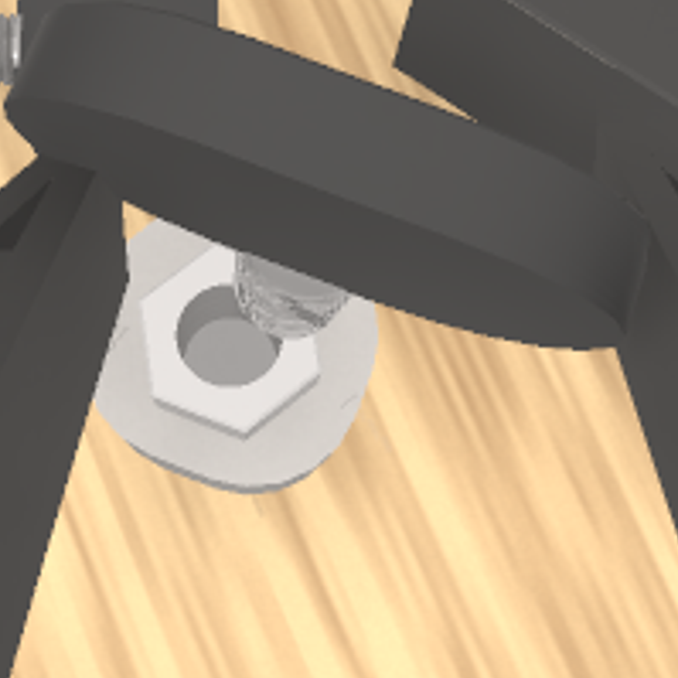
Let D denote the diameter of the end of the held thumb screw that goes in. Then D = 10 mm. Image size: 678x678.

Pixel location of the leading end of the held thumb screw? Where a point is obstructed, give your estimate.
(289, 284)
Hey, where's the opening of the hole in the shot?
(229, 335)
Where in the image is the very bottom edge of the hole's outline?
(228, 387)
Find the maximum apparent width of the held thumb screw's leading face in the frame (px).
108
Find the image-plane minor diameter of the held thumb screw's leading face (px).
105
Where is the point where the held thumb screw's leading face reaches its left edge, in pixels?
(235, 282)
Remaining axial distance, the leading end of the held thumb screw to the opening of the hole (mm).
Can't tell exactly when looking along the axis: about 13 to 27 mm. A look from the side would help.
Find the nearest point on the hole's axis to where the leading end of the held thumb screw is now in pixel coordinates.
(227, 302)
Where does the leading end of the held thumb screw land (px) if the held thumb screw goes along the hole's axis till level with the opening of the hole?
(283, 319)
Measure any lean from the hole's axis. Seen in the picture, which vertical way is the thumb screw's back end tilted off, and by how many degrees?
Down, 4°
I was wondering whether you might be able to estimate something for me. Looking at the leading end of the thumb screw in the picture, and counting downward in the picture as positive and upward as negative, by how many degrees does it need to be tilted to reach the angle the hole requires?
+4°
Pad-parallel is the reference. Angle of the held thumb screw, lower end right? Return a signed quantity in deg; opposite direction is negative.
-6
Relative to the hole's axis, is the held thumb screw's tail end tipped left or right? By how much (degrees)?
1° right
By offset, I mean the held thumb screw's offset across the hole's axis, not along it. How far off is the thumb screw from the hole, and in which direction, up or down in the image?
1.8 mm up
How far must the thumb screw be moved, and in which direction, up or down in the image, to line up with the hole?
1.8 mm down
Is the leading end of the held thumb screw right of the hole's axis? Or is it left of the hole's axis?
Right
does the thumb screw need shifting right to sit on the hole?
no
